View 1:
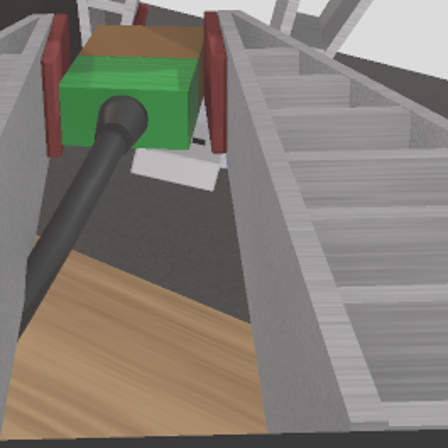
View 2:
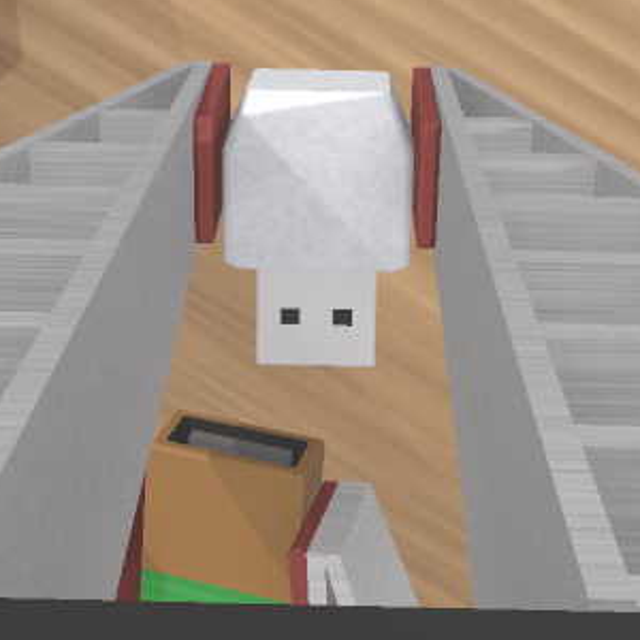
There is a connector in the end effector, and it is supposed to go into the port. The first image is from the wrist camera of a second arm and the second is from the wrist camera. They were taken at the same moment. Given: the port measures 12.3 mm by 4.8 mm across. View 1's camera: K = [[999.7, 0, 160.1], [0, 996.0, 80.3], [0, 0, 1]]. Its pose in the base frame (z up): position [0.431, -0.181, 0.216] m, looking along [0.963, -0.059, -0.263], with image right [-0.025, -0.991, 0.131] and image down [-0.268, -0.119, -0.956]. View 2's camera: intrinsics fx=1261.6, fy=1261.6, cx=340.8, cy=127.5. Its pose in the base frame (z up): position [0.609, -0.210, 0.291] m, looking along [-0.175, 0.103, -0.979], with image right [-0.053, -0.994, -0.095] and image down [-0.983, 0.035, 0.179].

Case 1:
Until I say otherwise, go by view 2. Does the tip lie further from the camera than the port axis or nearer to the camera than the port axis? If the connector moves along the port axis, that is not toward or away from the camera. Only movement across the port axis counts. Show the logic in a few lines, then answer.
View 2: tip at (316, 356), port at (238, 441)
View 1: tip at (175, 169), port at (153, 50)
Let g be the gap along the axis, d the offset away from view 2's camera, and s the offset to the right in view 2
s ≈ 6.9 mm
In view 2 it looks 9.0 mm out along the axis: 0.86 g + 0.52 d - 0.02 s = 9.0
In view 1 it looks -14.0 mm out along the axis: 0.35 g - 0.92 d + 0.16 s = -14.0
Solving: g = 0.6 mm, d = 16.6 mm
So: further

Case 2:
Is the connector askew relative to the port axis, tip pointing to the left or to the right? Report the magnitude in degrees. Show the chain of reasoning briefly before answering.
Tip at (316, 356)
20 mm back along its center line: (318, 176)
If it were straight, that would be at (332, 174)
The difference has a component of 13.4 px to the left
At about 10.12 px/mm, that's 13.4 / 10.12 = 1.3 mm
Its back end leans asin(1.3 / 20) = 4° that way, so its tip points to the right
So: 4 deg right

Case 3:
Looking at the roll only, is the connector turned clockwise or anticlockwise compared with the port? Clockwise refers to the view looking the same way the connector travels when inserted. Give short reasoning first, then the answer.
Across its tip, its midline runs from (258, 354) to (373, 357)
Matched to the port, that would run from (260, 348) to (372, 364)
So it's rolled about 14° anticlockwise
So: anticlockwise

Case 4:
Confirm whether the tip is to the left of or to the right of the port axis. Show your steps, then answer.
Tip at (316, 356), port at (238, 441)
Gap along the axis ≈ 0.6 mm
Pushed straight in, it lands at (315, 361)
Its miss has a component of 70.5 px to the right
Scale that way ≈ 10.27 px/mm
Offset = 70.5 / 10.27 = 6.9 mm
So: right

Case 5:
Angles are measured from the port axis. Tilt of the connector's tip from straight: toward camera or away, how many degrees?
Away, 2°

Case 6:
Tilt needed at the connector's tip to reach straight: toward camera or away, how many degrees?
Toward, 2°

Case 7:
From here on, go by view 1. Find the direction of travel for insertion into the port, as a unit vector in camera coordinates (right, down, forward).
[-0.14, 0.35, -0.93]

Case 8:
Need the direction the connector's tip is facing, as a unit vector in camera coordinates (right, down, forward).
[-0.08, 0.40, -0.91]

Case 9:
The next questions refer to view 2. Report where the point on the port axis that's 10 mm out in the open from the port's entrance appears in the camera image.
(245, 341)

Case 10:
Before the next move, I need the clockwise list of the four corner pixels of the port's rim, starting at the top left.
(184, 415), (309, 441), (295, 468), (165, 440)

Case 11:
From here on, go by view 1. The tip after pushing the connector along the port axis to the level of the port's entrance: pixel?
(174, 171)

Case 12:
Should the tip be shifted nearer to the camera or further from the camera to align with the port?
nearer

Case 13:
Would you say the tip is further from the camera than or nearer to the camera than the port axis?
further
